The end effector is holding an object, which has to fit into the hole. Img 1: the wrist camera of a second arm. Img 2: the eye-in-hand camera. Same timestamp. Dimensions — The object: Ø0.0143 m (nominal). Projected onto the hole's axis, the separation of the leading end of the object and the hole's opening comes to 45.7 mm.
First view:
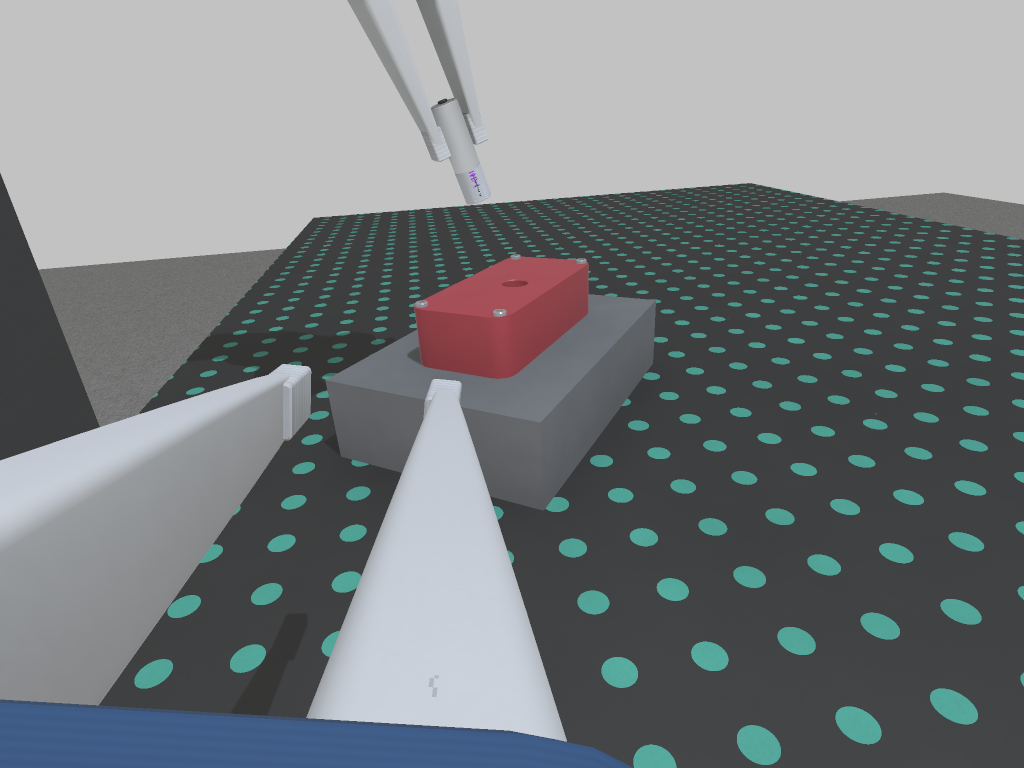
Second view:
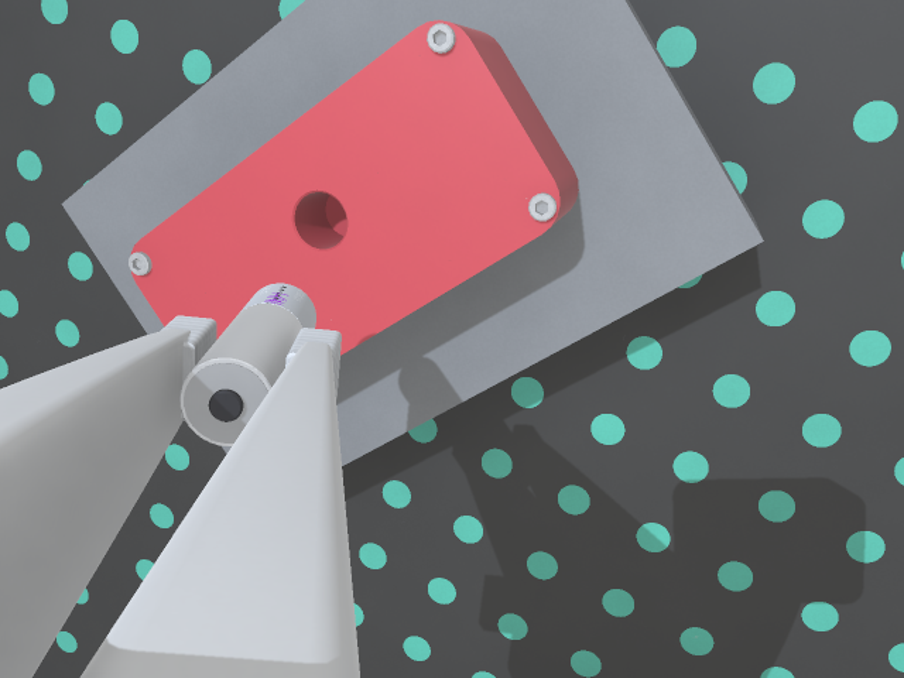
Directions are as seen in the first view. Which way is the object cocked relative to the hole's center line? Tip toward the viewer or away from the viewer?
away
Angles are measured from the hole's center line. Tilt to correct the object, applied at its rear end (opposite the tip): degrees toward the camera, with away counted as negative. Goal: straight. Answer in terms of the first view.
-8°
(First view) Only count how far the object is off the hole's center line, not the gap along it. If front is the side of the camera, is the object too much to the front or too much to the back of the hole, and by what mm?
Too much to the back, 6.0 mm.
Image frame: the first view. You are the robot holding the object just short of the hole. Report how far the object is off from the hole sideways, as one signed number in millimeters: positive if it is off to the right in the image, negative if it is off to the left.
-16.7 mm
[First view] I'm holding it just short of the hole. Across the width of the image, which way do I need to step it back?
To the right.
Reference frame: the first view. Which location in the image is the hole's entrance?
x=514, y=283
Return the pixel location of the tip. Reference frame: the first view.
x=478, y=199
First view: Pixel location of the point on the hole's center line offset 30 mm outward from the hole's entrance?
x=511, y=228
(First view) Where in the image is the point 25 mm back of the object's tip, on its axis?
x=461, y=153
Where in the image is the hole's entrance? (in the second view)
x=319, y=221
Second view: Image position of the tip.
x=282, y=316
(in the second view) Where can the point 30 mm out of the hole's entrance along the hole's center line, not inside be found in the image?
x=262, y=239
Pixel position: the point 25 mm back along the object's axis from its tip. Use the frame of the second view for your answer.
x=259, y=353
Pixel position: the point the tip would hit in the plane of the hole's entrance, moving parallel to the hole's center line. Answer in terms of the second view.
x=364, y=273
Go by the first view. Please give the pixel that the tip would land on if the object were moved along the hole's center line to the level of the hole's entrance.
x=485, y=282
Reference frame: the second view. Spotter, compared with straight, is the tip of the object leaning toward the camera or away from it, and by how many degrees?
Away from the camera, 16°
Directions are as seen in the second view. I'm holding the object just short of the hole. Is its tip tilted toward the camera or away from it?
Away from the camera.
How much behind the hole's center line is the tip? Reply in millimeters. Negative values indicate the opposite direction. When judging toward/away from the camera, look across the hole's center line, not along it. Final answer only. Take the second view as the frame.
-6.0
